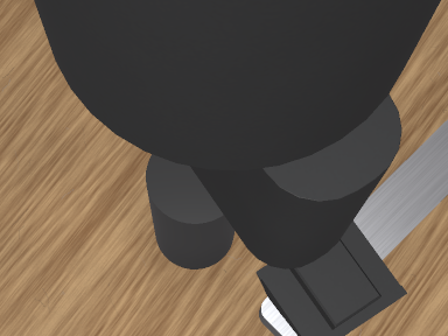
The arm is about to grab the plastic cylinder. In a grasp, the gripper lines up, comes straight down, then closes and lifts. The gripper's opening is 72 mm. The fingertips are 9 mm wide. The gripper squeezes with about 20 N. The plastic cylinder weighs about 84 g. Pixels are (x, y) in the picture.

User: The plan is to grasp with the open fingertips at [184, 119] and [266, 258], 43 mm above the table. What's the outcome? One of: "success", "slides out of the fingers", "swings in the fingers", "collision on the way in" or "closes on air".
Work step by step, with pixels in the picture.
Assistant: Way in: clear.
The fingers overlap it by 40 mm from their tips.
Width at the pads: 33 mm
Once gripped, the pads press on it about 15° from head-on.
Weight: about 84 g
Center of mass: [194, 206], 16 mm horizontally from the middle of where it's gripped
The pads can hold that.
Answer: success
